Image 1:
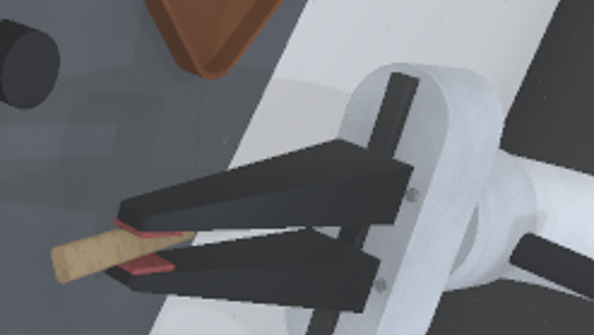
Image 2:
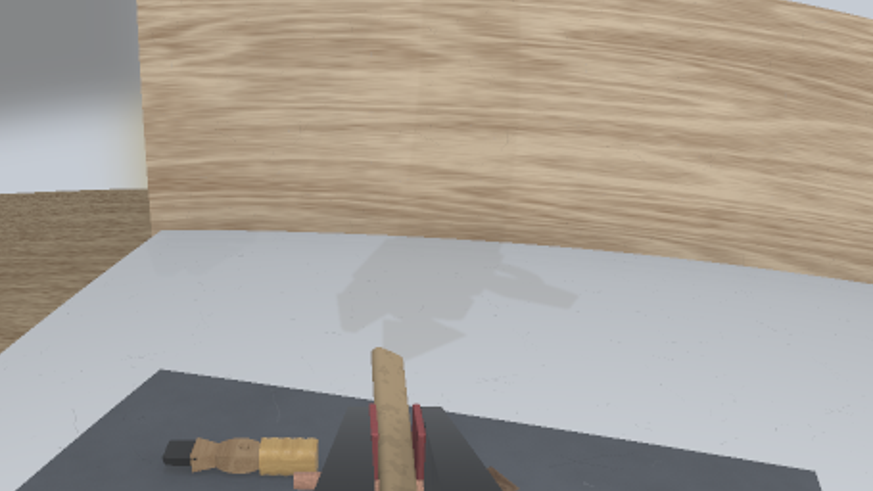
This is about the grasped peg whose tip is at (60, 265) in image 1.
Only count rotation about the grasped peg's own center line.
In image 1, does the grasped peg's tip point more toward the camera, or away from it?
Toward

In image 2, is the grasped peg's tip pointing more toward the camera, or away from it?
Away

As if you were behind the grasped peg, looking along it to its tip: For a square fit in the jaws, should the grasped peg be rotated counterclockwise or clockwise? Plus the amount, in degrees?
Counterclockwise, 28 deg

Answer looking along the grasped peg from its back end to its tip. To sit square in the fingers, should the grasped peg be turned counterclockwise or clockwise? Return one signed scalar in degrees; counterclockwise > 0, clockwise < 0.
+28
